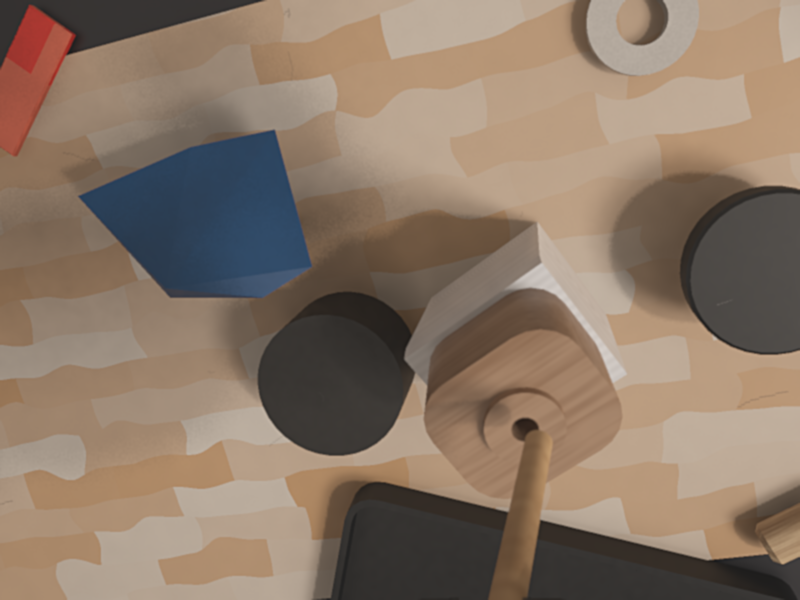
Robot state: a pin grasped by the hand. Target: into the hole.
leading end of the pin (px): [538, 442]
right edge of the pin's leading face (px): [552, 441]
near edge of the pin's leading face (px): [536, 430]
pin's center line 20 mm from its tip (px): [526, 503]
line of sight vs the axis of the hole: 30 degrees
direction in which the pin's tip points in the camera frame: [0.27, -0.37, 0.89]
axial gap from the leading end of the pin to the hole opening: 12 mm
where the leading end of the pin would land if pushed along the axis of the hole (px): [533, 411]
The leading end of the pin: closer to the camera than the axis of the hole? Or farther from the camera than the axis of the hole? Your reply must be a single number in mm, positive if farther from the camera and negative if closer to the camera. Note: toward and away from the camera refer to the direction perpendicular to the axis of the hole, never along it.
-4
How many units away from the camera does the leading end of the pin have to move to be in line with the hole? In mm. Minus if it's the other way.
4
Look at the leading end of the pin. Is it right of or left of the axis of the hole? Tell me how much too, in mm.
2 mm right
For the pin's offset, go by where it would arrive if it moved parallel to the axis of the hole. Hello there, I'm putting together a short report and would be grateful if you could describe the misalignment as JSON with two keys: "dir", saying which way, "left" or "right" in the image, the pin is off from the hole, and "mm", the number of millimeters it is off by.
{"dir": "right", "mm": 2}
